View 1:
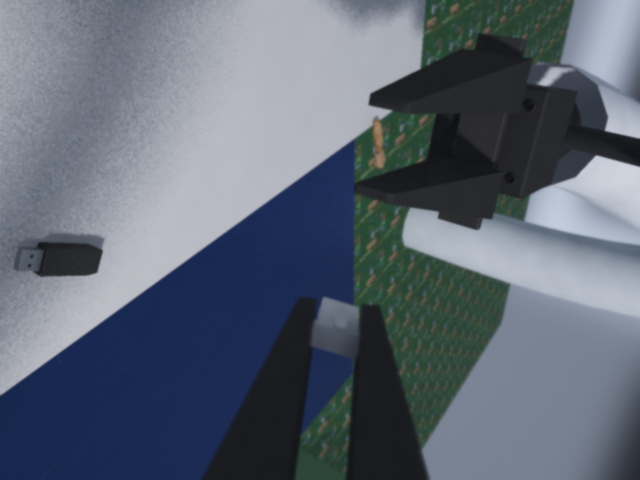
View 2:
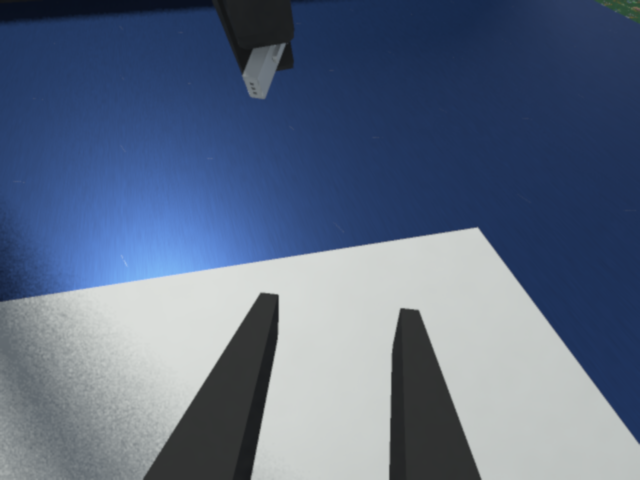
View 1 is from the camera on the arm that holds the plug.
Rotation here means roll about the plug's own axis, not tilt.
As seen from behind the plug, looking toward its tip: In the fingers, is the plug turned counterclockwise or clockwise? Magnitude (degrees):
Clockwise, 11 deg
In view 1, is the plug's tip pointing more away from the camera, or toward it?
Away
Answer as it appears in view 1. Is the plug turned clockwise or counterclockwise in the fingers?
Clockwise
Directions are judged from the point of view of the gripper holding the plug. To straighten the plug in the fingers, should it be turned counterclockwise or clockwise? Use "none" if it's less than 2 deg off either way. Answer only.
Counterclockwise
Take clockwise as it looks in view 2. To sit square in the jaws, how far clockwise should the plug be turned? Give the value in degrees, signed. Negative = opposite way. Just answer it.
11
